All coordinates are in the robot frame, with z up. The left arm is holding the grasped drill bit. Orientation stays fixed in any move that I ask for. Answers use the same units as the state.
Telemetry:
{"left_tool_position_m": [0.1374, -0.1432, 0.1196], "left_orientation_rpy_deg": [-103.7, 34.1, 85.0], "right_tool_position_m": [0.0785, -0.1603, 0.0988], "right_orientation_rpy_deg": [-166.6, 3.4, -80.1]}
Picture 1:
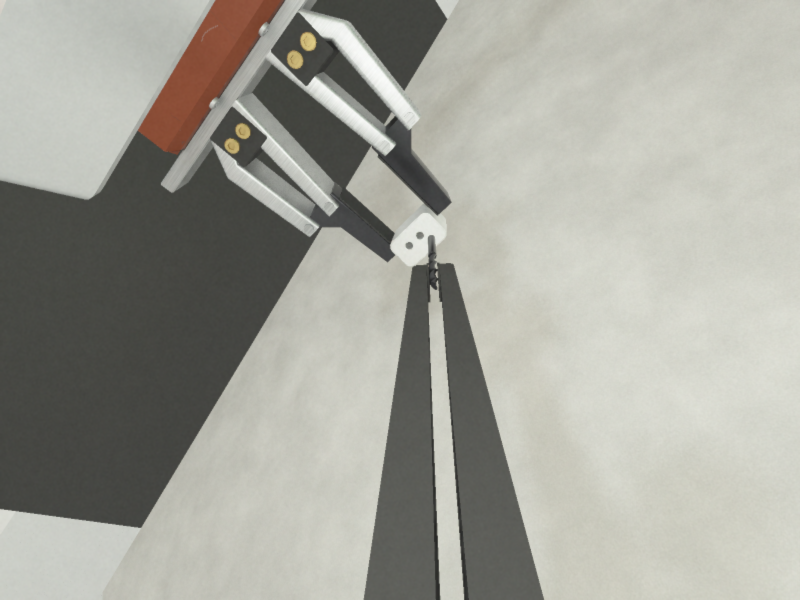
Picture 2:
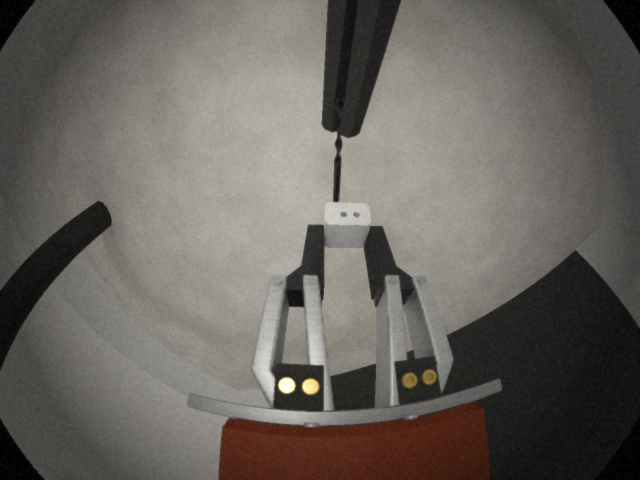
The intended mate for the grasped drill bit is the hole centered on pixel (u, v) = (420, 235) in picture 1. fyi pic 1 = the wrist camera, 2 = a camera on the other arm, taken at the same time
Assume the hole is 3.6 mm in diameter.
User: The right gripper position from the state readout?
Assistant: [0.0785, -0.1603, 0.0988]
